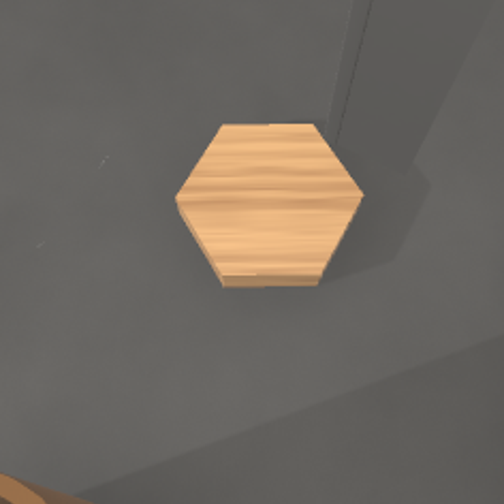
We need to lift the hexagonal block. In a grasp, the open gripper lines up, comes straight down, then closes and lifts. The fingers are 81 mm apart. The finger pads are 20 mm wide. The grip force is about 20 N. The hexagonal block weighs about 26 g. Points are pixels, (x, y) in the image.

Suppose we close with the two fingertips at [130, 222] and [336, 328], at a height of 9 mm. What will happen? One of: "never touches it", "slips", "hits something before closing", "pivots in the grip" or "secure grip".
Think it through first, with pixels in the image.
Way in: clear.
The fingers overlap it by 6 mm from their tips.
They meet a corner or a slope.
That's too steep for friction to hold.
Answer: slips
